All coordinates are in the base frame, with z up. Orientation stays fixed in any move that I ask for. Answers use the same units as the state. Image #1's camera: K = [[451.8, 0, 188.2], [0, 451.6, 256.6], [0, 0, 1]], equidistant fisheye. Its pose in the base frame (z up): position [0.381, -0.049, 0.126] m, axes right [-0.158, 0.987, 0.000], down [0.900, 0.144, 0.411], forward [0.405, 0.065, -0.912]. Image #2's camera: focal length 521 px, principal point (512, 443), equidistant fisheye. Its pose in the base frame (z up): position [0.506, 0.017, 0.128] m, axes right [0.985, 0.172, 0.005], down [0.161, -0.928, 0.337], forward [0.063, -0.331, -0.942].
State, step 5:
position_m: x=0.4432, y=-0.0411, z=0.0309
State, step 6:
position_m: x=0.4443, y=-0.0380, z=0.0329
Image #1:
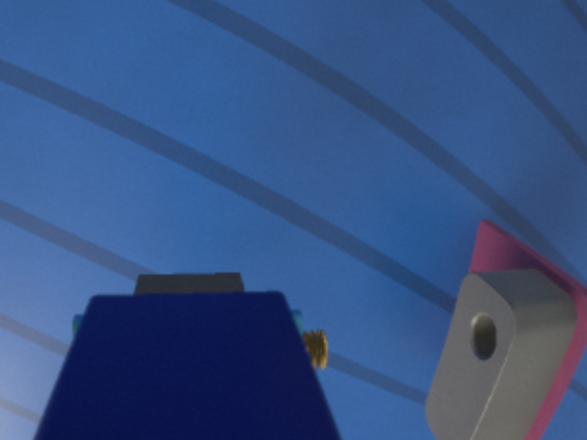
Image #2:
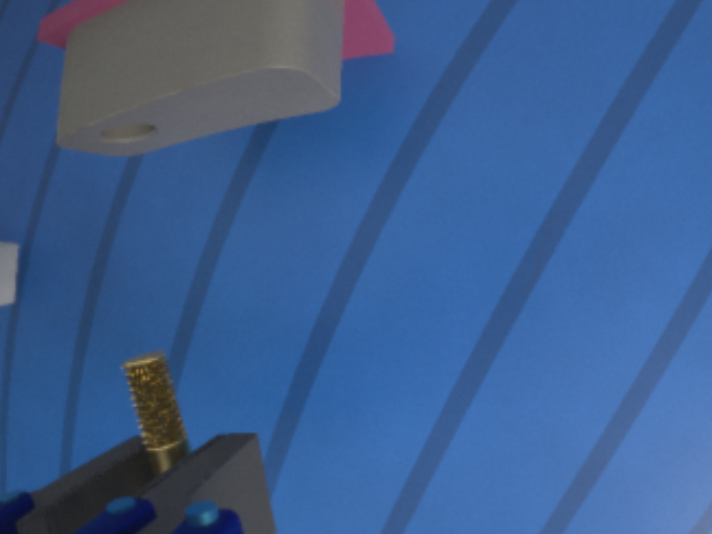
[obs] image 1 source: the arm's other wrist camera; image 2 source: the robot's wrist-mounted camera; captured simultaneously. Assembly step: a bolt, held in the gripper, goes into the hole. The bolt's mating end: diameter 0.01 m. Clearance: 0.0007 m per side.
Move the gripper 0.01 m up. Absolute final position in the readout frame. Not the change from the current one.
x=0.4443, y=-0.0380, z=0.0429
